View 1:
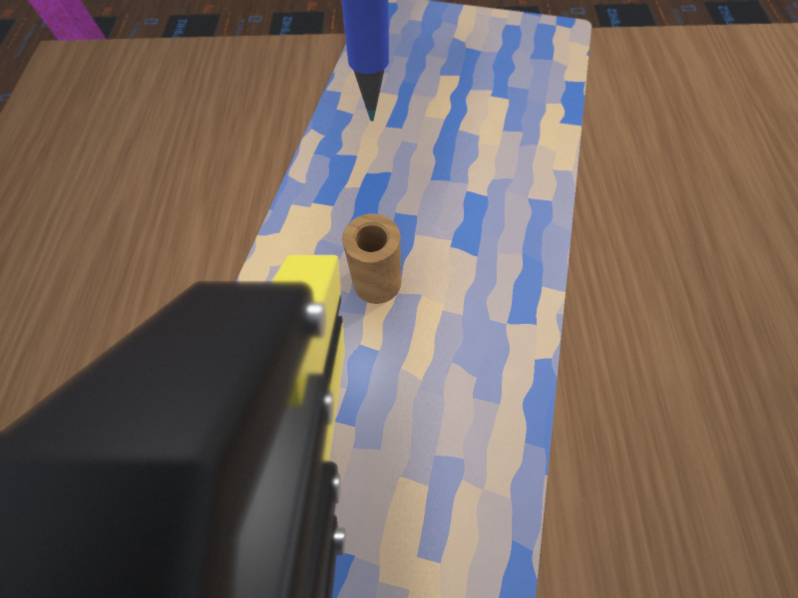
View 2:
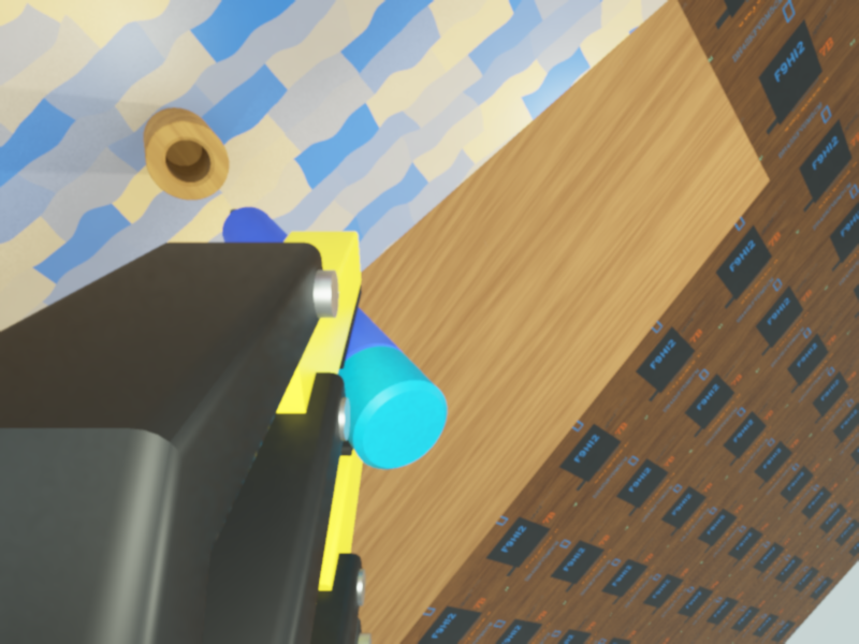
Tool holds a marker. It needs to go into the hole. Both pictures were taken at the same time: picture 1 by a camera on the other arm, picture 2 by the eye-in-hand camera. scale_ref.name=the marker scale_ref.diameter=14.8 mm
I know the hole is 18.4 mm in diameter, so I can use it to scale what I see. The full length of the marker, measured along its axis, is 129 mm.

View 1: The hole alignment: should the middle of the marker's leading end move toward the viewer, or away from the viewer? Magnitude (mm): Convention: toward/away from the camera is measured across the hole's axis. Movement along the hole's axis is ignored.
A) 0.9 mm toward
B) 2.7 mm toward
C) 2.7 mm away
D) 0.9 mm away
B
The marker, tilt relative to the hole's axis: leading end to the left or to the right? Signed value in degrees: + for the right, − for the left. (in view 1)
-2
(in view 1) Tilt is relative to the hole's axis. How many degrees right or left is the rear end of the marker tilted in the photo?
2° right.
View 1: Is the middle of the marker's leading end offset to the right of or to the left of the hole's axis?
right
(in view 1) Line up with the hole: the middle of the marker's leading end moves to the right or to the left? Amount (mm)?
6.5 mm left
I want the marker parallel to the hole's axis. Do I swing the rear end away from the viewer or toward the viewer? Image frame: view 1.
toward
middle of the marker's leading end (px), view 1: x=371, y=120
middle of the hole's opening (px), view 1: x=371, y=237
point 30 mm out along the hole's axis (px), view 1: x=366, y=204
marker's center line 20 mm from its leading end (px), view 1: x=369, y=74
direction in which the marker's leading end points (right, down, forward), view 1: [0.00, 0.46, 0.89]
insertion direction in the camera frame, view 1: [0.03, 0.42, 0.91]
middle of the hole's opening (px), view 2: x=188, y=162
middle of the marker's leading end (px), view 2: x=232, y=210
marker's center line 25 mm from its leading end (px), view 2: x=248, y=231
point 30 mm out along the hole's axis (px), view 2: x=194, y=176
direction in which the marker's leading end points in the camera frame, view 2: [-0.47, -0.40, 0.79]
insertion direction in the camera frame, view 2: [-0.43, -0.42, 0.80]
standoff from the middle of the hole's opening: 80.1 mm
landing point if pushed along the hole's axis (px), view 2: x=206, y=164
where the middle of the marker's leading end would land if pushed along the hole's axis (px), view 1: x=382, y=231
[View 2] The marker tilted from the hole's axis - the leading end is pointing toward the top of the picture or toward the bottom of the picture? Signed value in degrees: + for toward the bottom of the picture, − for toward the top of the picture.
+1
